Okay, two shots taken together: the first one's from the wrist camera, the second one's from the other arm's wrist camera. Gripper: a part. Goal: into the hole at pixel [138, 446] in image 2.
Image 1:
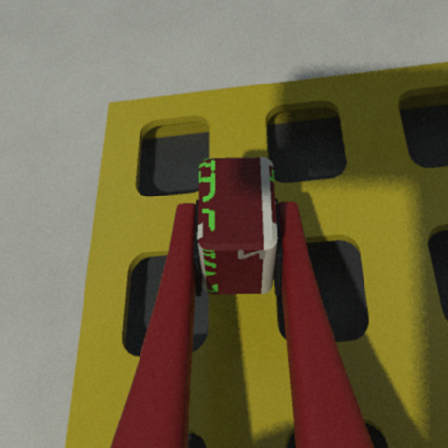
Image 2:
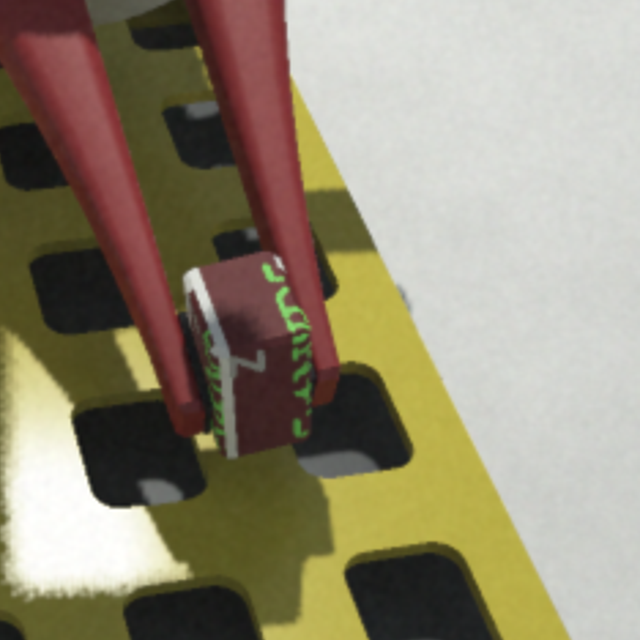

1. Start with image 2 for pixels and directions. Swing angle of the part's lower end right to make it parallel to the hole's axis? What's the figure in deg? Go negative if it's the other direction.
-9
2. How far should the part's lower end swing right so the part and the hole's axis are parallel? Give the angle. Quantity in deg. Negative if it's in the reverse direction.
-9
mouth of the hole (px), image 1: [319, 286]
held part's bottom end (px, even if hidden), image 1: [237, 251]
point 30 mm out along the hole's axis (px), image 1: [309, 227]
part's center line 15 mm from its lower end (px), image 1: [237, 222]
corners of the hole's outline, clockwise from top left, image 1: [272, 240], [357, 232], [372, 339], [278, 346]
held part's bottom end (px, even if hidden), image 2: [251, 408]
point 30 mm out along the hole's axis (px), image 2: [149, 324]
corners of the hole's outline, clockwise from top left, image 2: [65, 400], [178, 385], [215, 495], [95, 513]
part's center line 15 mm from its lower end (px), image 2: [247, 346]
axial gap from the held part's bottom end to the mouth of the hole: 12 mm
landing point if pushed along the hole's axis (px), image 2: [242, 454]
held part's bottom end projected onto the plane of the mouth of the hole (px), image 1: [245, 273]
